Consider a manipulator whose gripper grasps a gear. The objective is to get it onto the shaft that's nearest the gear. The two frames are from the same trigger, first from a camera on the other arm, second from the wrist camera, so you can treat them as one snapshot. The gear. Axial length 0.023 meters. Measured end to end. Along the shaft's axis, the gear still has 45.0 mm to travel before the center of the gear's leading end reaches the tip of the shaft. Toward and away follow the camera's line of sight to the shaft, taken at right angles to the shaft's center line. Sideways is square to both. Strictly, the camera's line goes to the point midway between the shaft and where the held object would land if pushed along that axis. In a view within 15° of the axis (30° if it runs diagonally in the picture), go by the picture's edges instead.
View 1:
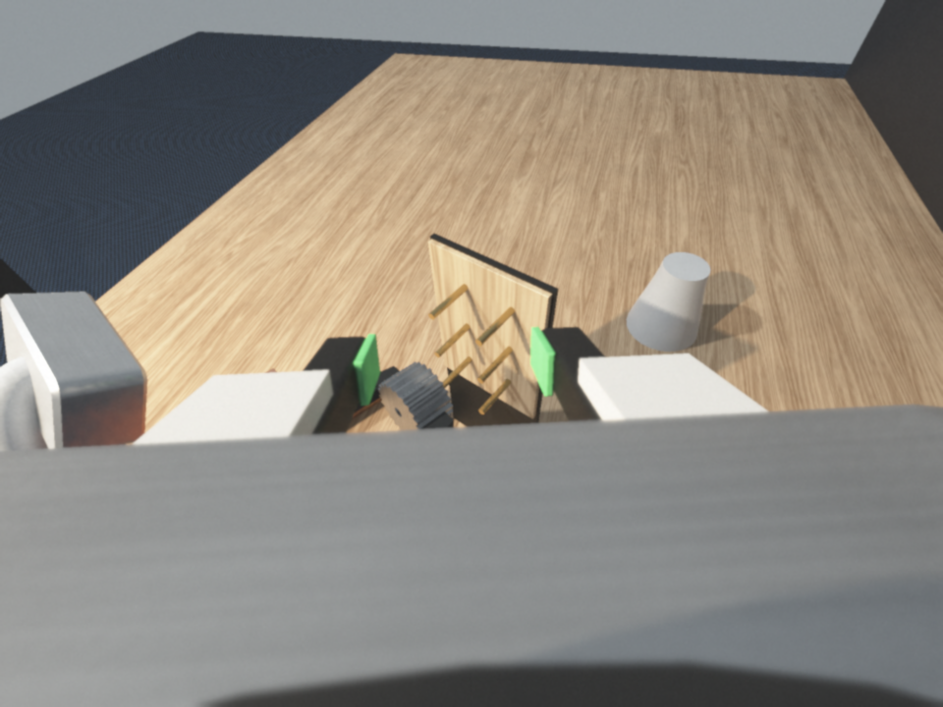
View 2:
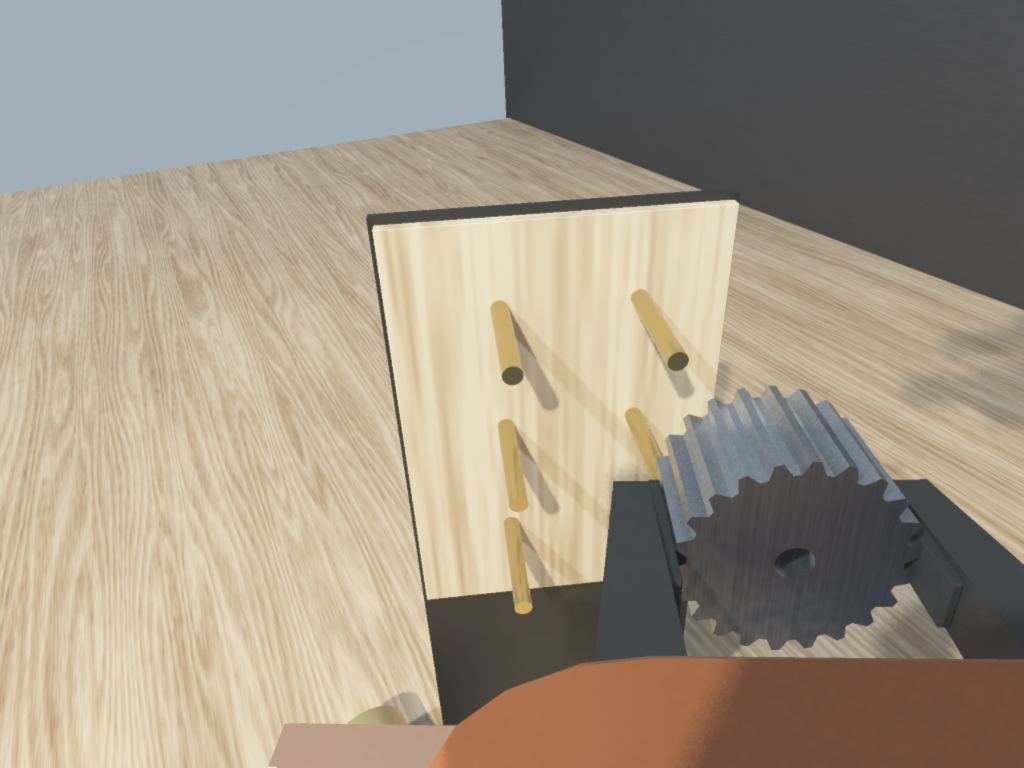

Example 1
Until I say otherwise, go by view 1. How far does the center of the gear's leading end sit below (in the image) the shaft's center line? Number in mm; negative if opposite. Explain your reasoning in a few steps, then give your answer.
Leading end at [431, 389], shaft at [478, 343]
Gap along the axis ≈ 45.0 mm
Pushed straight on, it lands at [479, 341]
Its miss has a component of 0.5 px up in the image
Scale that way ≈ 1.61 px/mm
Offset = 0.5 / 1.61 = 0.3 mm
So: -0.3

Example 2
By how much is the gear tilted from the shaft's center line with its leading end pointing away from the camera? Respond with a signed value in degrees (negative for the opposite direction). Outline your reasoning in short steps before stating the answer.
If it were straight, the gear would be seen about 67° from end-on
It's seen about 68° from end-on
Its back end leans 68 - 67 = 1° farther from the camera, so its leading end points closer to the camera
So: -1

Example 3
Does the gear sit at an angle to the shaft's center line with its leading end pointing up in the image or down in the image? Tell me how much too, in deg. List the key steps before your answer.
Leading end at [431, 389]
20 mm back along its center line: [403, 408]
If it were straight, that would be at [407, 413]
The difference has a component of 6.1 px up in the image
At about 1.83 px/mm, that's 6.1 / 1.83 = 3.3 mm
Its back end leans asin(3.3 / 20) = 9° that way, so its leading end points down in the image
So: Down, 9°

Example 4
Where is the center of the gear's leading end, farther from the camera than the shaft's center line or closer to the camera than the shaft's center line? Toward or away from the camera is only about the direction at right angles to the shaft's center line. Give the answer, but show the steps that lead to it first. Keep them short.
View 1: leading end at [431, 389], shaft at [478, 343]
View 2: leading end at [755, 475], shaft at [678, 361]
Let g be the gap along the axis, d the offset away from view 1's camera, and s the offset downward in view 1
s ≈ -0.3 mm
In view 1 it looks 37.6 mm out along the axis: 0.86 g + 0.52 d = 37.6
In view 2 it looks 1.4 mm across the axis (right is positive): -0.86 d + 0.51 s = 1.4
Solving: g = 44.8 mm, d = -1.8 mm
So: Closer

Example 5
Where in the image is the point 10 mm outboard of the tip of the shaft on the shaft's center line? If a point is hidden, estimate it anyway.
[468, 352]

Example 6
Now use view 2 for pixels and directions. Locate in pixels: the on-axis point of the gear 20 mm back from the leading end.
[788, 548]

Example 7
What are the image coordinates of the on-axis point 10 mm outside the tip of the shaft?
[691, 383]

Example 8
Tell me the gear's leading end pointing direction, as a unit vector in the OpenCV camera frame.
[0.05, -0.46, 0.89]

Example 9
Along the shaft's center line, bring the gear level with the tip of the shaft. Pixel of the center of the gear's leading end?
[681, 355]
